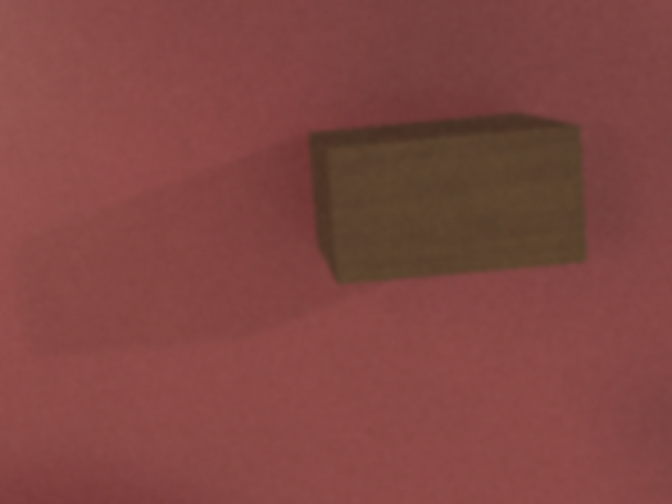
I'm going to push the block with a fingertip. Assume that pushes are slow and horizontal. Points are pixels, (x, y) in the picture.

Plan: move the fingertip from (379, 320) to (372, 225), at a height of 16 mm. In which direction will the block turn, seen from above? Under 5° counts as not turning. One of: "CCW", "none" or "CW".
CW
